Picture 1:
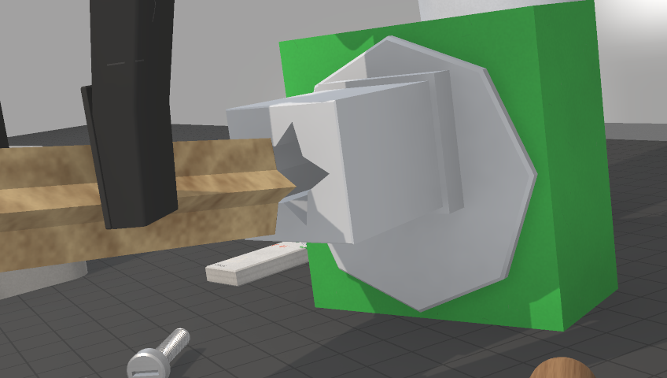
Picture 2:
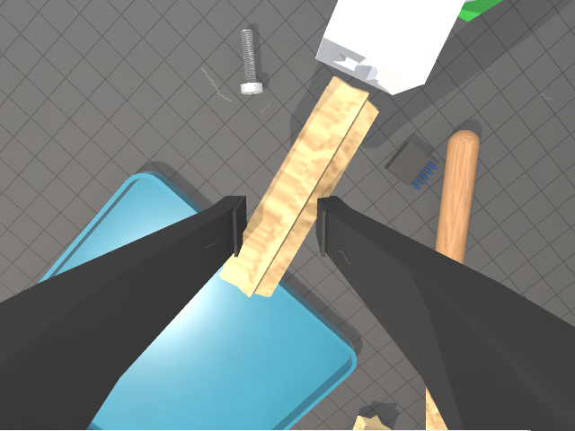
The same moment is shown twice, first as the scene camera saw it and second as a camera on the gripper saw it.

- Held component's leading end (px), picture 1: [265, 185]
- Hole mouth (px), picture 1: [286, 174]
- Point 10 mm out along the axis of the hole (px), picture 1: [260, 182]
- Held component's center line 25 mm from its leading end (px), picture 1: [183, 193]
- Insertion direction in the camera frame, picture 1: [0.61, -0.20, 0.77]
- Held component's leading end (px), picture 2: [353, 93]
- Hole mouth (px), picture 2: [363, 70]
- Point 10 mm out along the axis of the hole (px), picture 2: [351, 95]
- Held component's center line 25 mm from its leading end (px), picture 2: [321, 148]
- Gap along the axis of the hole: 8.9 mm
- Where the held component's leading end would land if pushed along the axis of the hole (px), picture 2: [363, 71]
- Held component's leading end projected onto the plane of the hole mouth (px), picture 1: [288, 179]
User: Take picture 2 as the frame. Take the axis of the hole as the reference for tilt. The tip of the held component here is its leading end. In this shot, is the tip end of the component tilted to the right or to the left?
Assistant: It's tilted to the right.
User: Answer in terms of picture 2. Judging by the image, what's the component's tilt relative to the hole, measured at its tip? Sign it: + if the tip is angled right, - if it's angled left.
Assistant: 6°
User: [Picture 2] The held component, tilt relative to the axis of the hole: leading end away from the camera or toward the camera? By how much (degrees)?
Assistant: 8° away
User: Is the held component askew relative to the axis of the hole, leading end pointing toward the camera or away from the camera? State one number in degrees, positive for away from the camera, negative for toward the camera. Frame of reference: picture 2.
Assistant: +8
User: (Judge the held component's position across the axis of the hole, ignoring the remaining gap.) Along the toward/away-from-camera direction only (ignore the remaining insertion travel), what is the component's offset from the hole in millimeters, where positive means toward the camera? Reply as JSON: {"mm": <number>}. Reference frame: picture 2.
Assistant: {"mm": -1.2}
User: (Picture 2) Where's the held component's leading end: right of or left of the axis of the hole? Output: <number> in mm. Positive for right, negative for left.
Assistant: +0.2
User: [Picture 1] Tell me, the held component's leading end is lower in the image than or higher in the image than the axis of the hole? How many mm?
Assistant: 1.3 mm lower
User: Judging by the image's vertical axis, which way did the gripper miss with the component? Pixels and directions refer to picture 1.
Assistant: Down
